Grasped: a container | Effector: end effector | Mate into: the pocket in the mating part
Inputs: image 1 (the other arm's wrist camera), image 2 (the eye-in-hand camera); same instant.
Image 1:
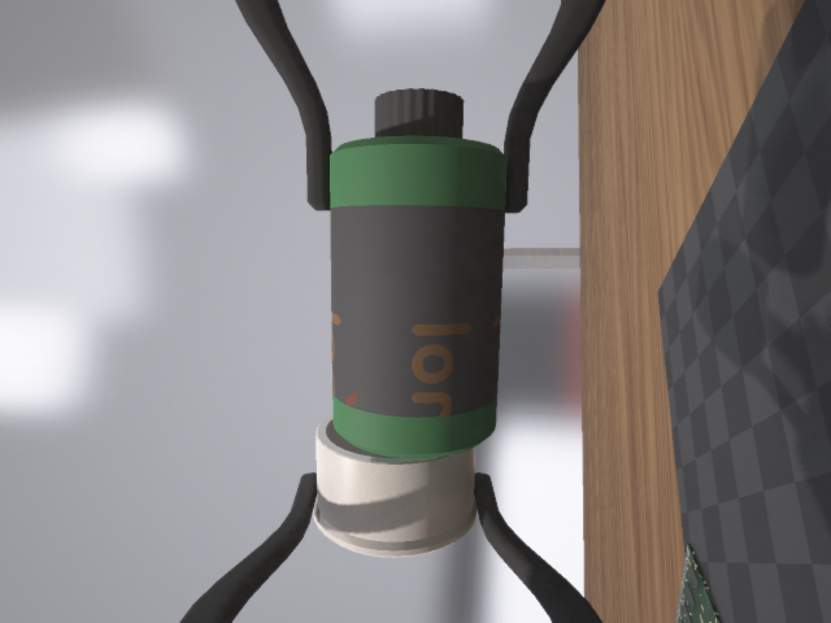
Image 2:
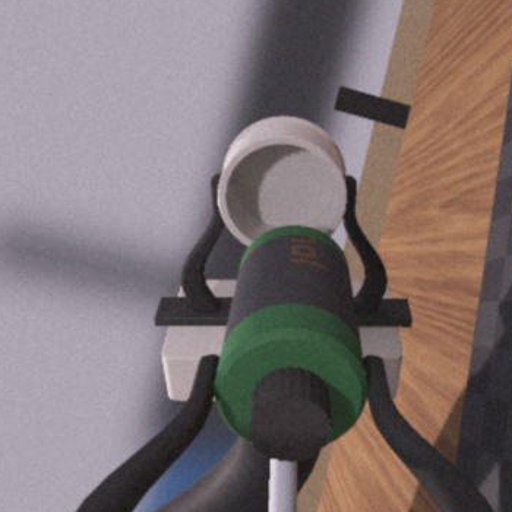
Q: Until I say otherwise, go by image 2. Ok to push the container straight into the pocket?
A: No. Move the container 6.8 mm left and 27.3 mm toward the camera. Then slide it straight in.
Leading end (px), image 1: (414, 425)
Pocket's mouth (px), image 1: (396, 426)
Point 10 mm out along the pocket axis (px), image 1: (396, 398)
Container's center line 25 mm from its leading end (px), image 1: (415, 336)
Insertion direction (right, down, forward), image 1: [-0.01, 0.99, 0.16]
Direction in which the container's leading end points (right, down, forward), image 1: [-0.01, 0.99, 0.16]
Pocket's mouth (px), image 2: (282, 198)
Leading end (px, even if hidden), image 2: (294, 272)
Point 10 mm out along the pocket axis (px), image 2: (281, 208)
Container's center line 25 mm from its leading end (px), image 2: (293, 306)
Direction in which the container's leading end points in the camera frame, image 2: [-0.03, -0.35, 0.93]
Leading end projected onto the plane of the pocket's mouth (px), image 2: (295, 259)
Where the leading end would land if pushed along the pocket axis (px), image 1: (414, 465)
